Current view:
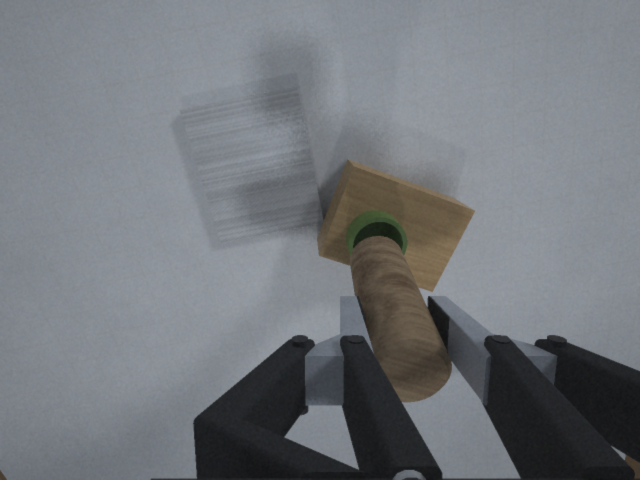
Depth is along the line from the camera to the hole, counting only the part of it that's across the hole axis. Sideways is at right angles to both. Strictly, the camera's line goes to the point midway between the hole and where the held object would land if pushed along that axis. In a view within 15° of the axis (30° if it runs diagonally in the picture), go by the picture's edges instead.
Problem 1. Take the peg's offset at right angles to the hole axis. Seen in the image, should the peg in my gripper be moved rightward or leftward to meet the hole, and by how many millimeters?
Rightward, 4.2 mm
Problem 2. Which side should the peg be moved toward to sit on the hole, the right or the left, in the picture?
right
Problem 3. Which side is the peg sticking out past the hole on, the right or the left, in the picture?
left
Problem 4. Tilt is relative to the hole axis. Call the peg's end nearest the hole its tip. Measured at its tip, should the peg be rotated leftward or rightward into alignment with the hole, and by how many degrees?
Leftward, 4.7°
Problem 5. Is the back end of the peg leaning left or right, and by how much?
Left, 4.7°
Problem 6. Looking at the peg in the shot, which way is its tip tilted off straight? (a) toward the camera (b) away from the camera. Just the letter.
a
